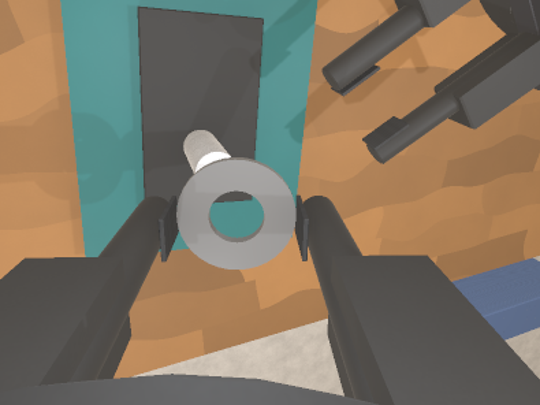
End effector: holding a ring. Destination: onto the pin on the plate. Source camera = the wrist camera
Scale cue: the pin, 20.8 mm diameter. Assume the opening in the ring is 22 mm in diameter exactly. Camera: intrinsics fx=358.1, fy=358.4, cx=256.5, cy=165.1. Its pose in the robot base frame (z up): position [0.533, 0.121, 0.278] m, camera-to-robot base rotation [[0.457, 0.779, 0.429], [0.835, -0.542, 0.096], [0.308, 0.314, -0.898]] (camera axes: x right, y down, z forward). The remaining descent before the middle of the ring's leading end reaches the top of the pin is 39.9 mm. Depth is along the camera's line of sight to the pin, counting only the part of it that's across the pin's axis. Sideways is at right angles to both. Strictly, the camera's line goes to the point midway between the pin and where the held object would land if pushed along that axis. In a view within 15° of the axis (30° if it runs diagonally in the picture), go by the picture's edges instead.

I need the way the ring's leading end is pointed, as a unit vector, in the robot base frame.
[0.19, 0.23, -0.95]
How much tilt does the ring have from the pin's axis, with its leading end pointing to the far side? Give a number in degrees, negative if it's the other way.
+11
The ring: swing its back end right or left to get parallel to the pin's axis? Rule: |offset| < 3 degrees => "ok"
Right
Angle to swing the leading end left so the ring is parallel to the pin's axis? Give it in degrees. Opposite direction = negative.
+14
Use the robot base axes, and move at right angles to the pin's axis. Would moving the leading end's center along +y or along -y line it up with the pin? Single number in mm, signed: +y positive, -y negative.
+1.9
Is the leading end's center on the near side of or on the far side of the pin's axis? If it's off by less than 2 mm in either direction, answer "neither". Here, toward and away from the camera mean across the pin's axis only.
Far side
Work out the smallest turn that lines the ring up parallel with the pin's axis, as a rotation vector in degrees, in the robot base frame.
[-13, 11, 0]
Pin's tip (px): [216, 171]
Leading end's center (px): [236, 213]
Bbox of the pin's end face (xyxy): [195, 151, 236, 190]
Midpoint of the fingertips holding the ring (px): [236, 213]
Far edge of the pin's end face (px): [226, 187]
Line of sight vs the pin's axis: 23 degrees
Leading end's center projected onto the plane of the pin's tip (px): [216, 178]
